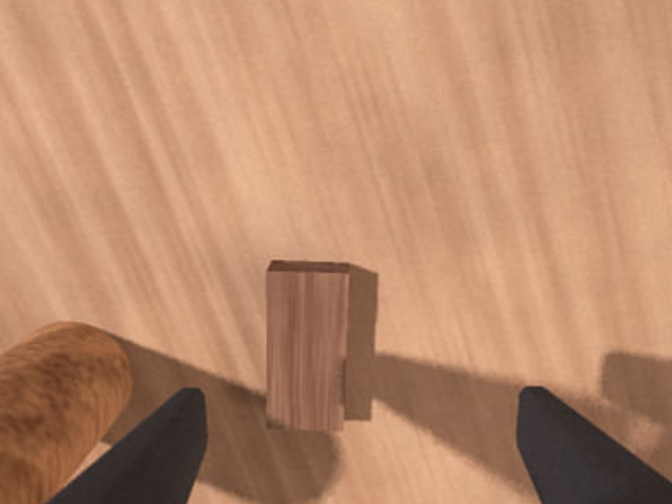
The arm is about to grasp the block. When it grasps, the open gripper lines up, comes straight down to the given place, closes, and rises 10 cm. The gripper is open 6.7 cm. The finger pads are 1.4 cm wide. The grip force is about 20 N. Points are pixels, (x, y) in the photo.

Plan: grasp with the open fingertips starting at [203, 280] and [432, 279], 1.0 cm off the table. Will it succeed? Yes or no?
Yes
